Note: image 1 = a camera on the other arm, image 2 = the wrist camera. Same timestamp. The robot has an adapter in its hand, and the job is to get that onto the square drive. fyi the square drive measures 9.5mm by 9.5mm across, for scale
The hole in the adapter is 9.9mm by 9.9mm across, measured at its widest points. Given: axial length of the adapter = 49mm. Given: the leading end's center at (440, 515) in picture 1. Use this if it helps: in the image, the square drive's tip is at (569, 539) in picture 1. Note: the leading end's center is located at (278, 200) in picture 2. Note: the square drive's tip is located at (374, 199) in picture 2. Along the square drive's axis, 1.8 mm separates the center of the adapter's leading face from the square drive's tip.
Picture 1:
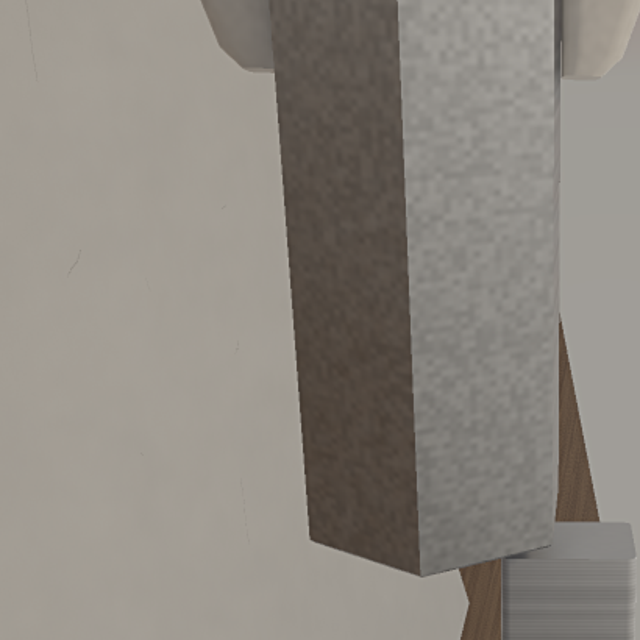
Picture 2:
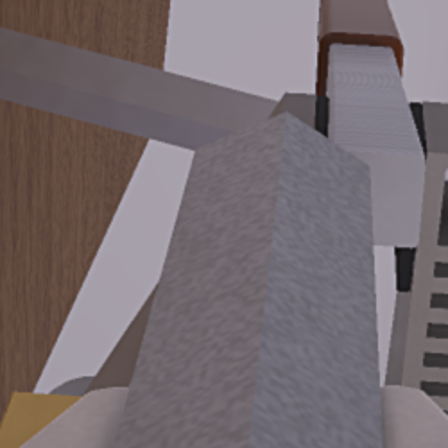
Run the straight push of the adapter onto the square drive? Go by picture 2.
Not yet. Swing the adapter's rear end 10 deg toward the viewer, pivoting on its leading end. Shift the adapter 9.4 mm to the right. Then guide it straight on.
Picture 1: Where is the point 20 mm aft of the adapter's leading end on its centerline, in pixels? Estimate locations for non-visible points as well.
(431, 245)
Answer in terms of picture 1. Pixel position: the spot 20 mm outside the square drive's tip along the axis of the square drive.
(571, 266)
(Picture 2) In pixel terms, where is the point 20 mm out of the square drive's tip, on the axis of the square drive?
(383, 273)
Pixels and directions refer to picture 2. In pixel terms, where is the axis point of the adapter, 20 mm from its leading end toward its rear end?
(265, 316)
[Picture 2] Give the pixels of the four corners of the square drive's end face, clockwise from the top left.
(329, 150), (426, 156), (418, 248), (323, 241)
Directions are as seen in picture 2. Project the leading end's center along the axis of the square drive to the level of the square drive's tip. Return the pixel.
(279, 195)
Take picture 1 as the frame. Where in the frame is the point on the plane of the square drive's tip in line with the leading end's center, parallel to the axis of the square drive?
(441, 539)
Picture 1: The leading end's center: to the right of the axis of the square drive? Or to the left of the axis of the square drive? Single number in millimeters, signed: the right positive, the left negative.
-9.4
